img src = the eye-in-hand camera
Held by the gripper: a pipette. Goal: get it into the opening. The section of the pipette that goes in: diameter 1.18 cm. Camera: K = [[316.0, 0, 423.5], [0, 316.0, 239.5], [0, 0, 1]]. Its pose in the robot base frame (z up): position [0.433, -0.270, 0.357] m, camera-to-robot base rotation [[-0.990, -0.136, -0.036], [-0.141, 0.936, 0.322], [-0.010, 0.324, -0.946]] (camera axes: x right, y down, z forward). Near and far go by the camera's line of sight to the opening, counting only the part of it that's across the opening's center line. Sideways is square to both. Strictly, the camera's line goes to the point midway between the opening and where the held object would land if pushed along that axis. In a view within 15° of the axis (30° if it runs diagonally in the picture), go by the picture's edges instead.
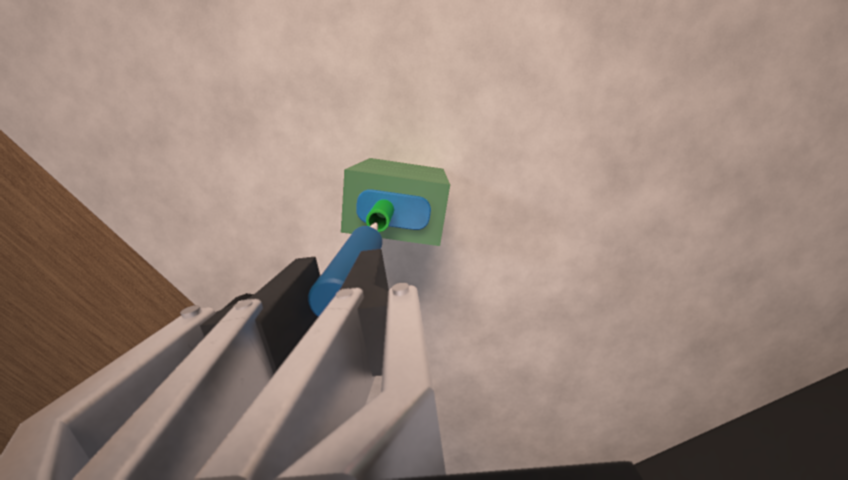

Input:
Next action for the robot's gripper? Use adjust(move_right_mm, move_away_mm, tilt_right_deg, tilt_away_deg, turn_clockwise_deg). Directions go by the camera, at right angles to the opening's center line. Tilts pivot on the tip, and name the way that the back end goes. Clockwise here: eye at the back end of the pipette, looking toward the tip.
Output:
adjust(-0.1, -0.1, 0, 0, 0)
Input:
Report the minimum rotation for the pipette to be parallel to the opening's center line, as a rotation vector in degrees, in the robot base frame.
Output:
[0, 0, 0]
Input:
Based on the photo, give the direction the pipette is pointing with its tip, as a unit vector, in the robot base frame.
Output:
[0.00, 0.00, -1.00]
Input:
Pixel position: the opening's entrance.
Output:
[377, 221]
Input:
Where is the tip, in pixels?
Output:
[375, 224]
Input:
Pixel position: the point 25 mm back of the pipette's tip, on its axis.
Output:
[368, 236]
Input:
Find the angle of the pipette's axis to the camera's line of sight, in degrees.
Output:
18.6 degrees
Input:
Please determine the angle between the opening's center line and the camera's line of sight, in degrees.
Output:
17.8 degrees
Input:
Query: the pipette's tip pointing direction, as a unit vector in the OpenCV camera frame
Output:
[0.01, -0.32, 0.95]
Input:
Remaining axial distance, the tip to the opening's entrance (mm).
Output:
8.7 mm
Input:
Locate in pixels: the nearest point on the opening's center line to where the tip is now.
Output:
[375, 224]
